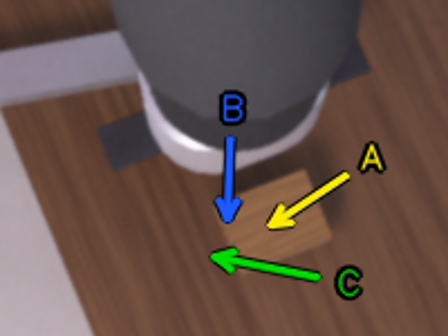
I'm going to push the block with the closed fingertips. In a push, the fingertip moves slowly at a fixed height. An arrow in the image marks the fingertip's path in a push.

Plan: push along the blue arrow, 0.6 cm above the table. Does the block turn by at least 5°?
Yes.

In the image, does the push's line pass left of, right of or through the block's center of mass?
Left of it

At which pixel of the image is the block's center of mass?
(272, 222)

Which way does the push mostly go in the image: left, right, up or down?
down

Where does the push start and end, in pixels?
From (230, 139) to (227, 218)
